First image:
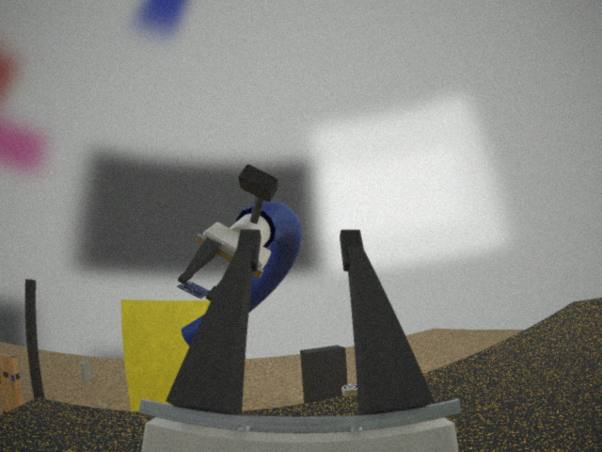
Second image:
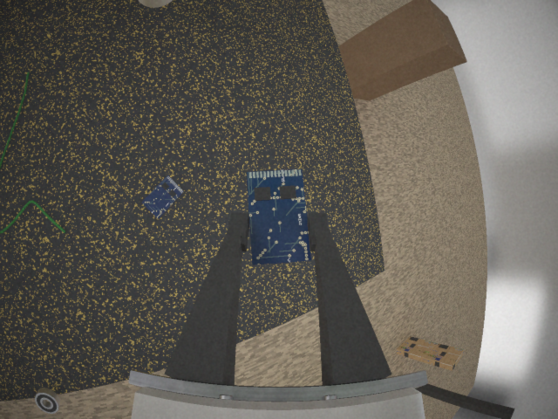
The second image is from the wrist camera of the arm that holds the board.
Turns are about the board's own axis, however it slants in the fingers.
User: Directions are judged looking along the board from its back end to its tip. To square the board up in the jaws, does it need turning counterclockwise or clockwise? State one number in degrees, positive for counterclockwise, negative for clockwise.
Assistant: 4
